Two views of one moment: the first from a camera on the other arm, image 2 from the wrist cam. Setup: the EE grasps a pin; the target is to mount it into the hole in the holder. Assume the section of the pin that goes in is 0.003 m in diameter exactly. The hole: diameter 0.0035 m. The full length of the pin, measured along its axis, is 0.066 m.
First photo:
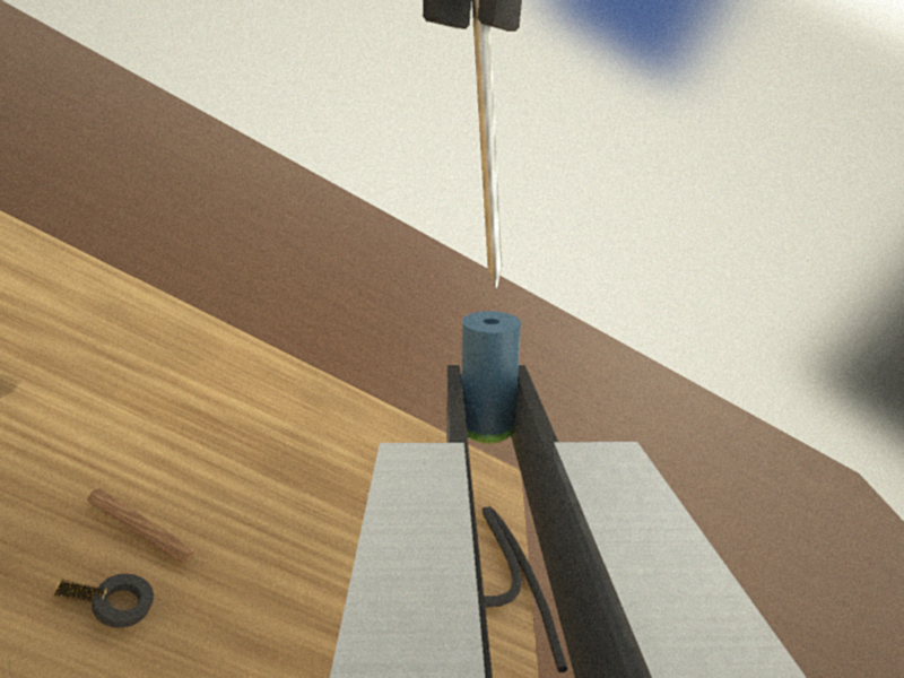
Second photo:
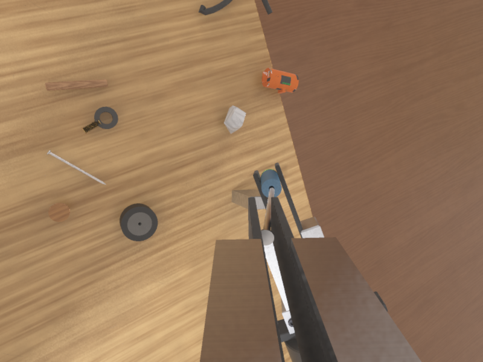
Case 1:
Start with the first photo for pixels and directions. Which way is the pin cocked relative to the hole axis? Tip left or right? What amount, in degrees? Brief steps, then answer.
Tip at (495, 287)
30 mm back along its center line: (487, 135)
If it were straight, that would be at (501, 134)
The difference has a component of 14.2 px left
At about 5.33 px/mm, that's 14.2 / 5.33 = 2.7 mm
Its rear end leans asin(2.7 / 30) = 5° that way, so its tip points right
Answer: right, 5 degrees
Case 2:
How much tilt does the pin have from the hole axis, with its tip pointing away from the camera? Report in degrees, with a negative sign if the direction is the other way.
-1
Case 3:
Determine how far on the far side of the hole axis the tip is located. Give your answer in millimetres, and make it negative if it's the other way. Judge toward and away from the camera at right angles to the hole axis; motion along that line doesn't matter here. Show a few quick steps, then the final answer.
The first photo: tip at (495, 287), hole at (491, 321)
The second photo: tip at (272, 188), hole at (271, 188)
Let g be the gap along the axis, d the offset away from the first photo's camera, and s the offset to the right in the first photo
s ≈ 0.7 mm
In the first photo it looks 7.1 mm out along the axis: 0.93 g + 0.37 d = 7.1
In the second photo it looks -0.2 mm out along the axis: 0.3 g - 0.95 d - 0.09 s = -0.2
Solving: g = 6.7 mm, d = 2.3 mm
Answer: 2.3
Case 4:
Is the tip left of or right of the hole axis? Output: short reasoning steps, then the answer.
Tip at (495, 287), hole at (491, 321)
Gap along the axis ≈ 6.7 mm
Pushed straight in, it lands at (494, 317)
Its miss has a component of 3.2 px right
Scale that way ≈ 4.78 px/mm
Offset = 3.2 / 4.78 = 0.7 mm
Answer: right
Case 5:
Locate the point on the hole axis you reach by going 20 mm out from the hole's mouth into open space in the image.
(494, 226)
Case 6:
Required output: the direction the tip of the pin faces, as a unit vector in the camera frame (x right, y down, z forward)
[0.08, 0.93, 0.37]
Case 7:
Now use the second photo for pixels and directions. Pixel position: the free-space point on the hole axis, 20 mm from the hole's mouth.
(273, 199)
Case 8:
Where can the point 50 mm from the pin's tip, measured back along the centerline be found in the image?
(267, 221)
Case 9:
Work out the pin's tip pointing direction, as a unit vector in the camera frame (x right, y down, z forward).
[0.13, -0.27, 0.95]
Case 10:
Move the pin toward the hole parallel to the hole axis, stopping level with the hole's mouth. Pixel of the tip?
(271, 184)
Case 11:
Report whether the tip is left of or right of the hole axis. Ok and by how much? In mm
right, 0.5 mm
